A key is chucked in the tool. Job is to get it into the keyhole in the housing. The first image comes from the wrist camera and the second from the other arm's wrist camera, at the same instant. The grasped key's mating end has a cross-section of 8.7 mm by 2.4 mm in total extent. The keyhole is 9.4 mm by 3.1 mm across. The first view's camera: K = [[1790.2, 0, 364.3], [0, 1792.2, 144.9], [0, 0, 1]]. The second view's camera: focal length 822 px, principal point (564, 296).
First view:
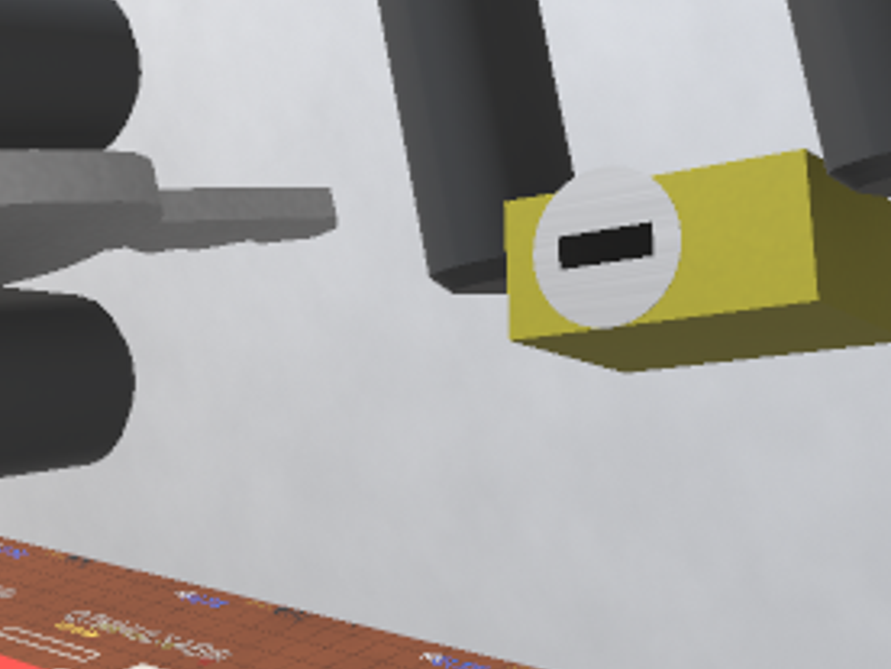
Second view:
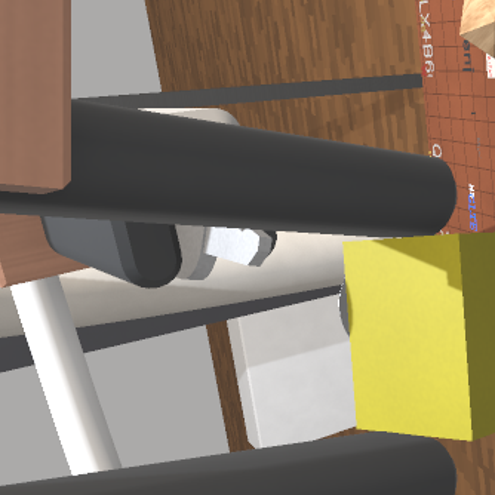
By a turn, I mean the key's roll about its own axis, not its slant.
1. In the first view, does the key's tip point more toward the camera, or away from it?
away
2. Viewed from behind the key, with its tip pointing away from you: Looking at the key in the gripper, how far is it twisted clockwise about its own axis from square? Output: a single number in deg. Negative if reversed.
-20
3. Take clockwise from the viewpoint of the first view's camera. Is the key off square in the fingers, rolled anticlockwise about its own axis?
yes
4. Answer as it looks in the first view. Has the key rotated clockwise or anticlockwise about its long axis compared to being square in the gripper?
anticlockwise
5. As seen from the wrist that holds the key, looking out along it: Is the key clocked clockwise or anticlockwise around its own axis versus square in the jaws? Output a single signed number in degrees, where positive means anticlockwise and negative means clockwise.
+20
